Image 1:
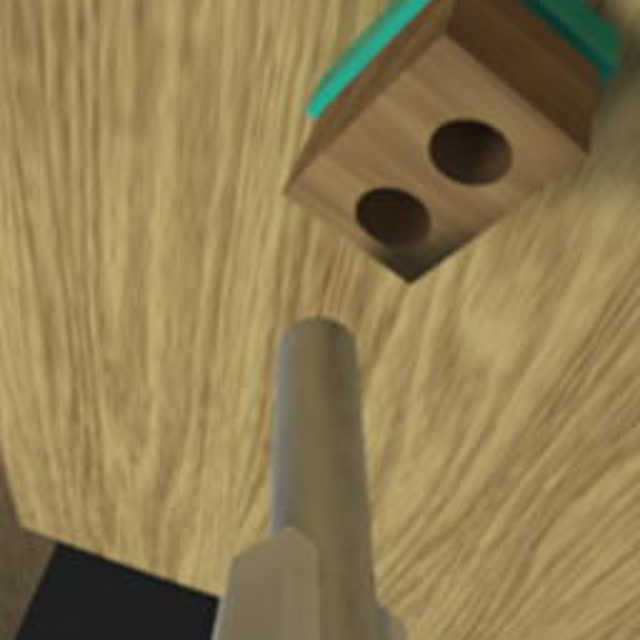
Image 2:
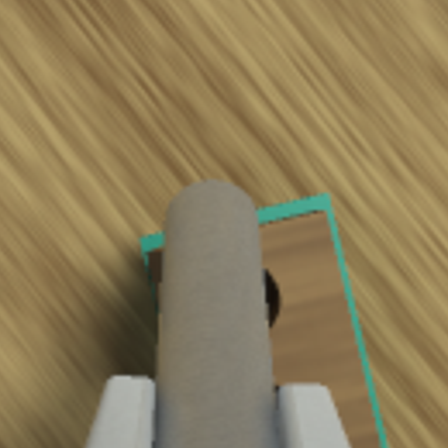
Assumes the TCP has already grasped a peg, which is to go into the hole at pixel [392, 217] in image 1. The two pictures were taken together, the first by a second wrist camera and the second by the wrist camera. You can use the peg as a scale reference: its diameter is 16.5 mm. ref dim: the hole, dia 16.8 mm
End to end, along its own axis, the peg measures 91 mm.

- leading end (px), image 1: (317, 350)
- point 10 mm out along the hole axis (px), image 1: (382, 248)
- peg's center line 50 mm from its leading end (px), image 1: (320, 524)
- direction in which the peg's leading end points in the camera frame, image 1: [-0.01, -0.64, 0.77]
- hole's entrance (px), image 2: (237, 301)
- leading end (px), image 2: (211, 223)
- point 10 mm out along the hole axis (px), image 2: (237, 304)
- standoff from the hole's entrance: 28.5 mm
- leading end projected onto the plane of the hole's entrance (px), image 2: (214, 220)
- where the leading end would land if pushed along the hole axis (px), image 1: (351, 255)
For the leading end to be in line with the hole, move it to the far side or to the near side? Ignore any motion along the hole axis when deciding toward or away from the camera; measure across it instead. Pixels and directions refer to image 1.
near side
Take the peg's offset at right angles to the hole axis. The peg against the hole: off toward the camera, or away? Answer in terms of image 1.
away
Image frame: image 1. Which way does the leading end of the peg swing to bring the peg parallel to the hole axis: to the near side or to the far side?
near side
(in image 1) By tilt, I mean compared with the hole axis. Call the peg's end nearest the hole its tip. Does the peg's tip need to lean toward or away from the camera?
It needs to lean toward the camera.
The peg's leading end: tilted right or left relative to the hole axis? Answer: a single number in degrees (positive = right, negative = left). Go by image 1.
-12
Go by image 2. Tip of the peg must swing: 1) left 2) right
2
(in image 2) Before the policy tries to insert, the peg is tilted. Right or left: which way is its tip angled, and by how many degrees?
Left, 2 degrees
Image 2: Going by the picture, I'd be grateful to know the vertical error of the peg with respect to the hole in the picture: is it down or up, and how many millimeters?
Up, 15.8 mm
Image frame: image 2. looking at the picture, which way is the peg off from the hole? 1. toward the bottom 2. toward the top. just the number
2
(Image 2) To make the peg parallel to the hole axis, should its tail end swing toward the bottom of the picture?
no
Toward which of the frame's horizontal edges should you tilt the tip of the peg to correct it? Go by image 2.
Toward the bottom edge
